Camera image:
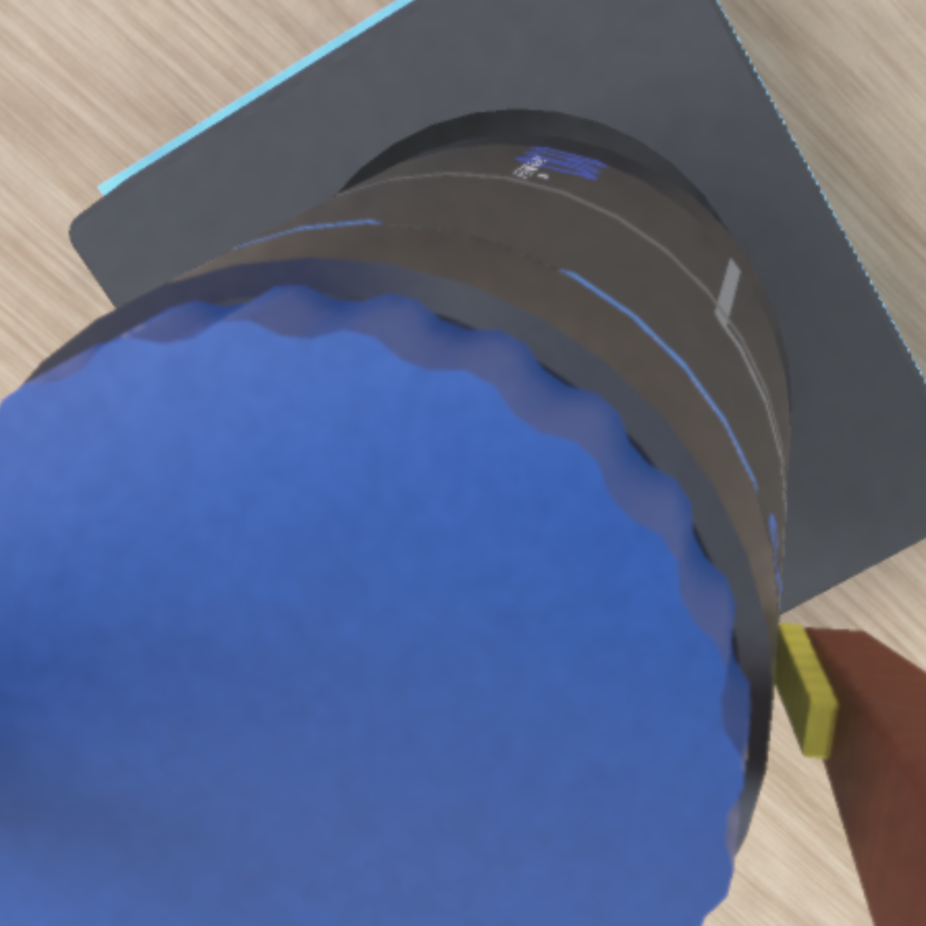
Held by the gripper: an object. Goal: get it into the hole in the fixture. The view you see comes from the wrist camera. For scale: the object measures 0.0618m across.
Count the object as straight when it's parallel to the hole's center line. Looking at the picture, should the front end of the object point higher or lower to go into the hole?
higher

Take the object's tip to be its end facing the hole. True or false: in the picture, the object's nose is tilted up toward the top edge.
False

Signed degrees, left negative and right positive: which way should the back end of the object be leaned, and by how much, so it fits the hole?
+8°

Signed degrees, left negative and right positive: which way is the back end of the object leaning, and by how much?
-8°

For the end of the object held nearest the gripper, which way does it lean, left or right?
left

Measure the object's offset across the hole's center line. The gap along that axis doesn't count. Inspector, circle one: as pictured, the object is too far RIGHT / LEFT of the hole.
Right

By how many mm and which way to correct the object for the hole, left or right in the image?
1.3 mm left

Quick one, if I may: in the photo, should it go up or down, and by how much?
Down, 2.1 mm

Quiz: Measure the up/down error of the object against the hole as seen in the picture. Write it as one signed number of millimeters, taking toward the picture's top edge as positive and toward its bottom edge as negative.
+2.1 mm

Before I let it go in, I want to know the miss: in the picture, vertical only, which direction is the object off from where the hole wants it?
Up
